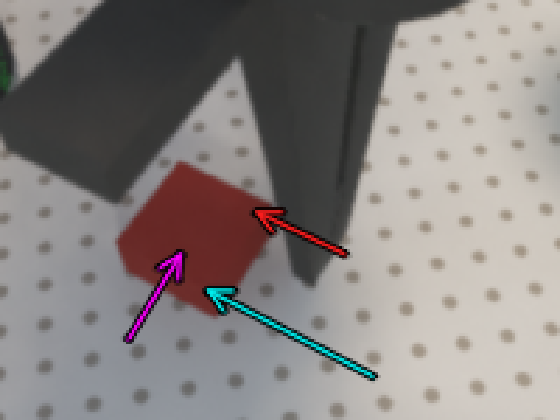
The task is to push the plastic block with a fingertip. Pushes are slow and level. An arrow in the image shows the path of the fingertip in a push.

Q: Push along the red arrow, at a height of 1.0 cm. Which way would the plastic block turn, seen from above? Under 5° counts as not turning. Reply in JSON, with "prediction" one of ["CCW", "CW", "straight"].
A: {"prediction": "CCW"}
